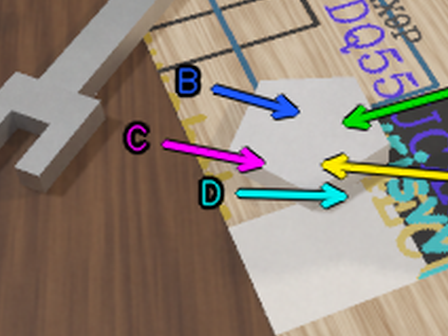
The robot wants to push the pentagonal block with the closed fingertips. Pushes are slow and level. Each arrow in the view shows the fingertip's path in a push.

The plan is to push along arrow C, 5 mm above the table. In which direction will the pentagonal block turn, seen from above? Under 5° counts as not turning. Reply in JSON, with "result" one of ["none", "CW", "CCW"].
{"result": "CCW"}
